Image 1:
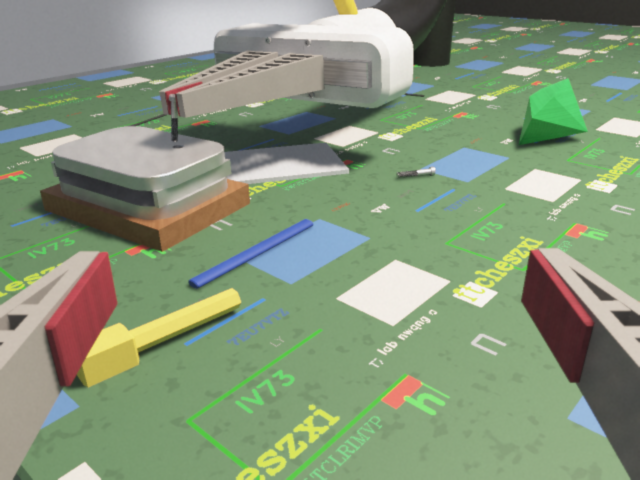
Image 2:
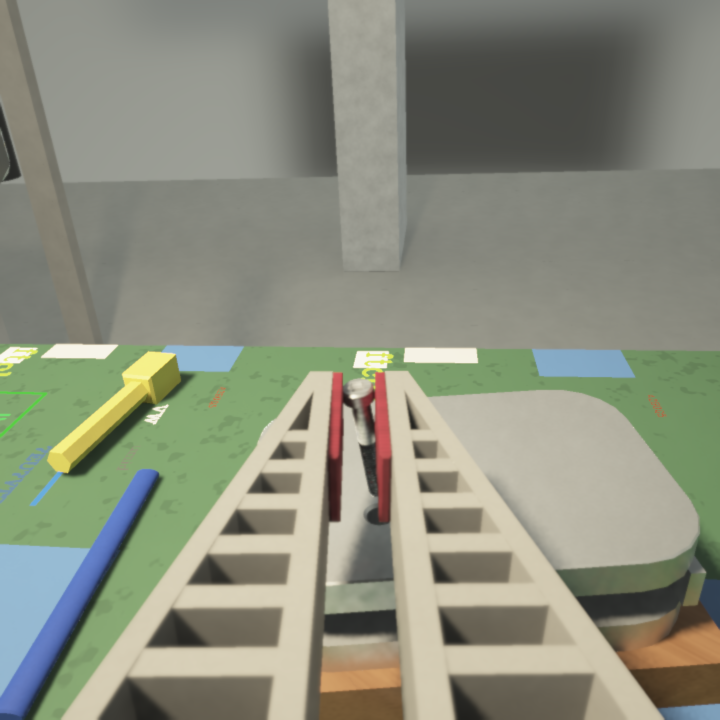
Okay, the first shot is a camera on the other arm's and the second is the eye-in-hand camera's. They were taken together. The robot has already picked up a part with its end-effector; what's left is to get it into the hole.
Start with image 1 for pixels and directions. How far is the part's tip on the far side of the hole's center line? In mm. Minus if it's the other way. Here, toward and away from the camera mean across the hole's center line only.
-1.5

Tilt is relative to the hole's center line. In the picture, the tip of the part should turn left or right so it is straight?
right

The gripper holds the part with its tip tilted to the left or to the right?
The tip is tilted to the left.

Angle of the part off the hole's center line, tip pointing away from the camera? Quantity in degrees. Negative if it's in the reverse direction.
+2.8

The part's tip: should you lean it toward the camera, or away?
toward
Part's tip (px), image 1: (174, 140)
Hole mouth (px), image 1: (178, 146)
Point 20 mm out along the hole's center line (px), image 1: (173, 112)
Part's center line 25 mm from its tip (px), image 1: (174, 97)
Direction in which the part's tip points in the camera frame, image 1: [-0.13, 0.87, 0.47]
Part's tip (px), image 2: (378, 490)
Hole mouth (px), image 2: (379, 513)
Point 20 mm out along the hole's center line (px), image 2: (376, 433)
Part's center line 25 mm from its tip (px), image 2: (358, 393)
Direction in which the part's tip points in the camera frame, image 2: [0.17, 0.84, 0.52]
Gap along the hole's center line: 4.2 mm
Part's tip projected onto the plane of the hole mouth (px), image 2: (378, 506)
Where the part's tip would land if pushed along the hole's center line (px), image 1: (175, 147)
